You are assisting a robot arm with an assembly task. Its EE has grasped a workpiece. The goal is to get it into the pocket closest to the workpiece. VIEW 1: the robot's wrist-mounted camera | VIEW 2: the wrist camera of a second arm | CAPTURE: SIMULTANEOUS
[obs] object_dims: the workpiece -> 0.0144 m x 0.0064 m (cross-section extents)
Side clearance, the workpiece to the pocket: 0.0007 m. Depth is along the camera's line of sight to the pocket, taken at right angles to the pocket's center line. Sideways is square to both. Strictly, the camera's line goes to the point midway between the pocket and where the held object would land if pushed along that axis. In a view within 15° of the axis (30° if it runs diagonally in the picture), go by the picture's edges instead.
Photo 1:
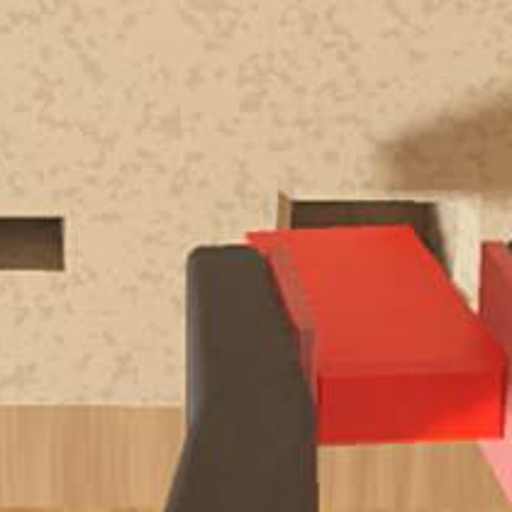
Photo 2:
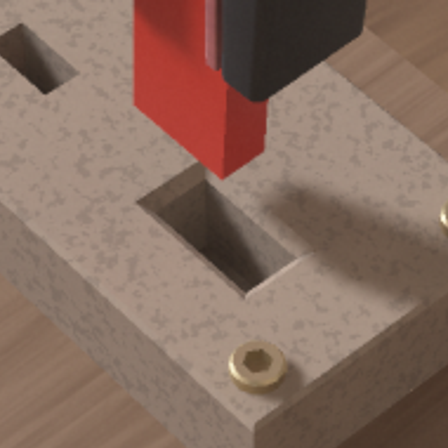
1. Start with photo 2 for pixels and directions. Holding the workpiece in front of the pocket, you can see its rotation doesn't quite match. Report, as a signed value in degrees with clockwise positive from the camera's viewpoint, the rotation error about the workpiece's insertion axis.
-2 degrees

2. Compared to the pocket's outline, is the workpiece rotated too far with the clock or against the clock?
against

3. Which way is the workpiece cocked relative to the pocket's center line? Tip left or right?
Left

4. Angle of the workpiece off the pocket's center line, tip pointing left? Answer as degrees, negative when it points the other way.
2

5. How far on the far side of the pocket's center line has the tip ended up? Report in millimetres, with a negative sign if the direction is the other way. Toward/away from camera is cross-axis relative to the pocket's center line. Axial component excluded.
5.9

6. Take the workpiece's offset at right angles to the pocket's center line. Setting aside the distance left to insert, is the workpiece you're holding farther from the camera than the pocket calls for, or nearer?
Farther

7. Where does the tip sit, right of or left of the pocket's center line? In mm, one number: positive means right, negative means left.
-2.9

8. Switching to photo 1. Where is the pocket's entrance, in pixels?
[376, 245]

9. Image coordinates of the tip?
[324, 260]

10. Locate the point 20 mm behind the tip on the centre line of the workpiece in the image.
[375, 346]

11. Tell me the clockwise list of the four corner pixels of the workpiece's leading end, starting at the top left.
[251, 236], [398, 231], [396, 284], [250, 290]

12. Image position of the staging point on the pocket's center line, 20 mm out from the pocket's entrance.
[422, 328]

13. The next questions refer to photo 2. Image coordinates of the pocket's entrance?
[225, 226]

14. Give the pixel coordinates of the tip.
[198, 133]

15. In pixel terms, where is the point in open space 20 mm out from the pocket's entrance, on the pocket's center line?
[224, 97]

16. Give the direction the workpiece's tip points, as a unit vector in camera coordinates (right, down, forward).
[-0.08, 0.47, 0.88]

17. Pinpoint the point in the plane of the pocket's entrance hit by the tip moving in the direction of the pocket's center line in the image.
[199, 186]

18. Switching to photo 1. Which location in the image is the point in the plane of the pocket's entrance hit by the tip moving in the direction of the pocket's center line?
[309, 227]

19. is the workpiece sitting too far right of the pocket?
no

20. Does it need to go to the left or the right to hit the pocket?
right

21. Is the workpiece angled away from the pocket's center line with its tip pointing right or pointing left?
Left
